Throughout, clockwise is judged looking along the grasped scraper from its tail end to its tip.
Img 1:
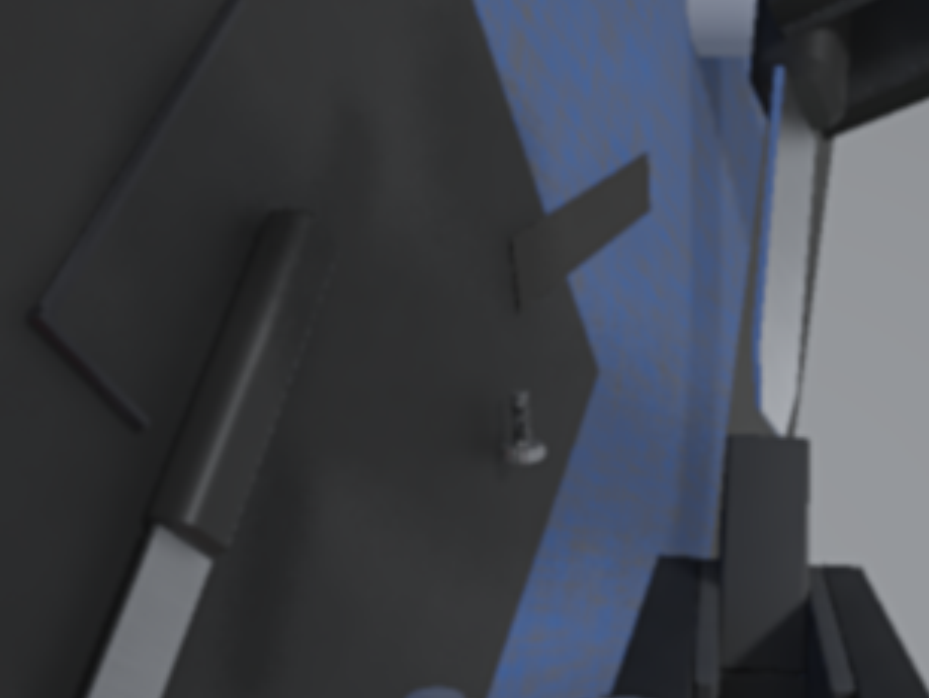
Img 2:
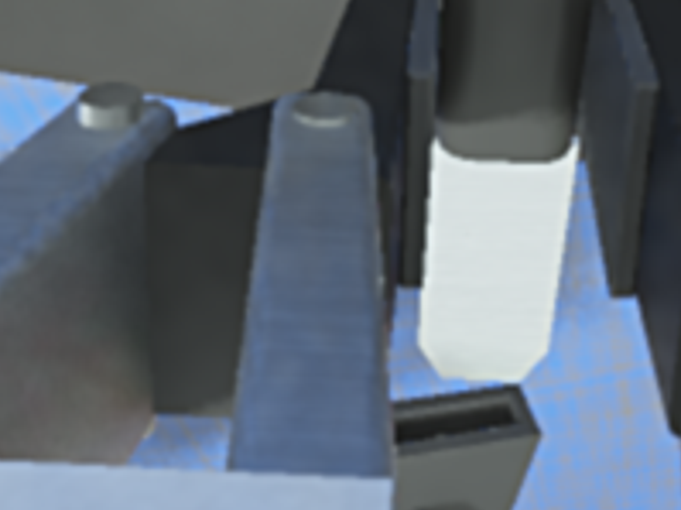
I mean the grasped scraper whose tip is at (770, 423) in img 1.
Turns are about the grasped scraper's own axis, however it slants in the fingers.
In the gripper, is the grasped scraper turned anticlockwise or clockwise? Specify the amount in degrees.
0 degrees
